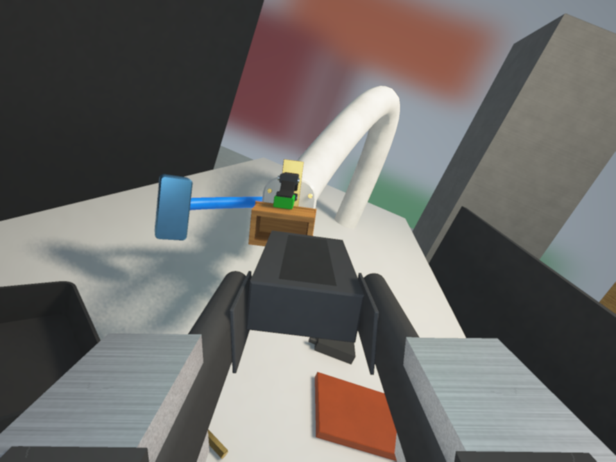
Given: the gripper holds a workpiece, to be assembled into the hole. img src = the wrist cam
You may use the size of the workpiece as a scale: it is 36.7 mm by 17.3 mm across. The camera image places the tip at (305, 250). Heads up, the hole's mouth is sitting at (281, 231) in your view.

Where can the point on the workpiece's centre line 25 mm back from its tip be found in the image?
(304, 267)

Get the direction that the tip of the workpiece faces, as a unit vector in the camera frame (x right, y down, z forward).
[0.00, -0.24, 0.97]

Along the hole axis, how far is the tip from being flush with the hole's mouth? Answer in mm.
Can't tell exactly when looking along the axis: roughly 45 to 70 mm. A side view would settle it.

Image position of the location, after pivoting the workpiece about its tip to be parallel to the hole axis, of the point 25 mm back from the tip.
(304, 267)

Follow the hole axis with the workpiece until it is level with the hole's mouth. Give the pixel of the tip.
(305, 223)

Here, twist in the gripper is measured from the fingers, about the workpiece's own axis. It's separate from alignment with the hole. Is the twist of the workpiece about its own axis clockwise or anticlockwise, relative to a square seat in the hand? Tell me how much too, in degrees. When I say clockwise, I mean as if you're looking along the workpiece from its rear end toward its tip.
7° clockwise

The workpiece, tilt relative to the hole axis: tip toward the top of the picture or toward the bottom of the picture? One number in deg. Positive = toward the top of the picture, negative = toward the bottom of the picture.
0

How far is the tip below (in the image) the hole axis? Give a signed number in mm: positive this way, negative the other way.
-5.6

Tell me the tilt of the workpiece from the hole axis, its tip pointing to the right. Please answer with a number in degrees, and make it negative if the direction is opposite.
0
